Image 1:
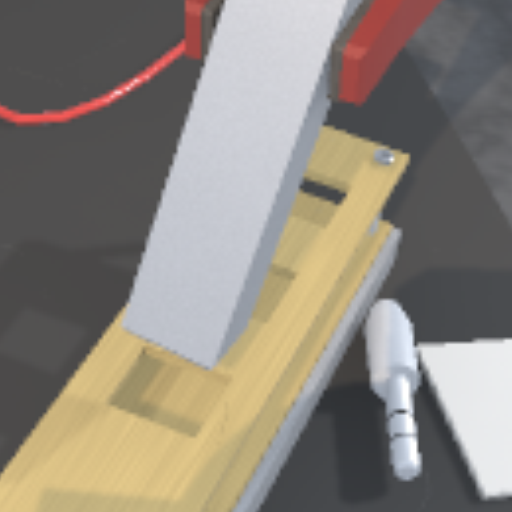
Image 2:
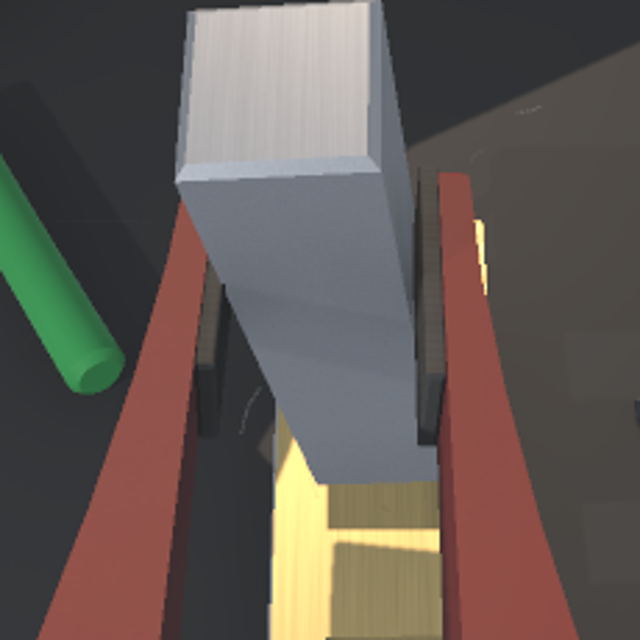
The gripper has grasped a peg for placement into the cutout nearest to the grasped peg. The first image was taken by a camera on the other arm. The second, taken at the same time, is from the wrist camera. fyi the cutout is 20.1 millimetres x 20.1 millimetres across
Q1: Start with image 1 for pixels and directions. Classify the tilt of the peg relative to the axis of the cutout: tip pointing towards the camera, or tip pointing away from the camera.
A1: Towards

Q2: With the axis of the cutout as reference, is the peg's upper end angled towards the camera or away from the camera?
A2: Away

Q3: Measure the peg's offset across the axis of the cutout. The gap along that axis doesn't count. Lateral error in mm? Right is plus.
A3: 1.1 mm

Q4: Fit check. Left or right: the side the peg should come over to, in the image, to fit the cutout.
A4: Left

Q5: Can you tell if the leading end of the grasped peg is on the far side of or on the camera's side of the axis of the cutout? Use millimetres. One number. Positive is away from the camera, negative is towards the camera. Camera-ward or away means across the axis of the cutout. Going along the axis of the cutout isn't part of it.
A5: -0.3

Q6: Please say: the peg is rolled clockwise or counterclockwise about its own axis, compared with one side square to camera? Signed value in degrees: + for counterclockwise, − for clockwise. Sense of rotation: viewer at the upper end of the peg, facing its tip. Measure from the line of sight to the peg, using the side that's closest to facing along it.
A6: -12

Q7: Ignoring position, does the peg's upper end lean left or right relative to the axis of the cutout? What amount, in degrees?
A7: 10 degrees right

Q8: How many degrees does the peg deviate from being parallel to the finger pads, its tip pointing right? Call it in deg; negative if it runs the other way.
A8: -8
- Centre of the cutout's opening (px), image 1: [169, 390]
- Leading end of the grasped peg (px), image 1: [183, 332]
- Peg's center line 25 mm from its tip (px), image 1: [220, 225]
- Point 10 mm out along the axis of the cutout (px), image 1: [174, 355]
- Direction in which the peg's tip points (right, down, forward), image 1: [-0.25, 0.72, 0.65]
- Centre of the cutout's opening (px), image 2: [386, 478]
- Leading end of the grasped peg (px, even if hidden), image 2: [379, 426]
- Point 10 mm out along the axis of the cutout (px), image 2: [386, 447]
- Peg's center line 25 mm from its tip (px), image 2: [362, 370]
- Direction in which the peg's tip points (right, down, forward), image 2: [0.05, 0.49, 0.87]
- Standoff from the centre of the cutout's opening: 16.7 mm
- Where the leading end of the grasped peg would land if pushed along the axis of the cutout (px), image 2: [379, 478]
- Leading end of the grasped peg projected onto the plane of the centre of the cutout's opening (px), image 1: [175, 391]
